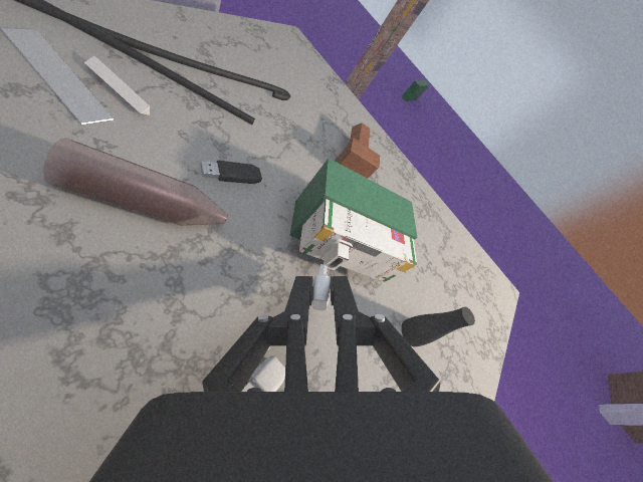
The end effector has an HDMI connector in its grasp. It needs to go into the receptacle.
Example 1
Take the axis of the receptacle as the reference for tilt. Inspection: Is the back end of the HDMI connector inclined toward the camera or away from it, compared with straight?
The back end is inclined 5° toward the camera.
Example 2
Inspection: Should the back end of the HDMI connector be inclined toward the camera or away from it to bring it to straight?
The back end should be inclined 5° away from the camera.
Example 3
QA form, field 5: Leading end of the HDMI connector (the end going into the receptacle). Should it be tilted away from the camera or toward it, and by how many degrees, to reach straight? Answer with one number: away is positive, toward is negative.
-5°
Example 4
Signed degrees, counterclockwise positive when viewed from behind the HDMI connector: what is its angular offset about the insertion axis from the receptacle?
+30
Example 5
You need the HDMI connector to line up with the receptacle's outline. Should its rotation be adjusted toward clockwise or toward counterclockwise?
It should be adjusted toward clockwise.
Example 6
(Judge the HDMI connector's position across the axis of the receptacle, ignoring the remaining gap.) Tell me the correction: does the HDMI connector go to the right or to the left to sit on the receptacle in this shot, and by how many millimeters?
To the right, 7.8 millimeters
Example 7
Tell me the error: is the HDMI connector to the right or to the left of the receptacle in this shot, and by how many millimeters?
To the left, 7.8 millimeters
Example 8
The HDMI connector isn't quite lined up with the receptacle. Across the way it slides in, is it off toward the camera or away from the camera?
away
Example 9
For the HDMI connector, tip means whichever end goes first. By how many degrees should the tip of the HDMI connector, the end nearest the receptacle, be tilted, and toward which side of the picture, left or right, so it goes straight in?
2° to the left
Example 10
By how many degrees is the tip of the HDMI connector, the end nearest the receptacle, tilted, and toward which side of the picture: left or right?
2° to the right
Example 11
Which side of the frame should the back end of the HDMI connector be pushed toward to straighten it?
Right
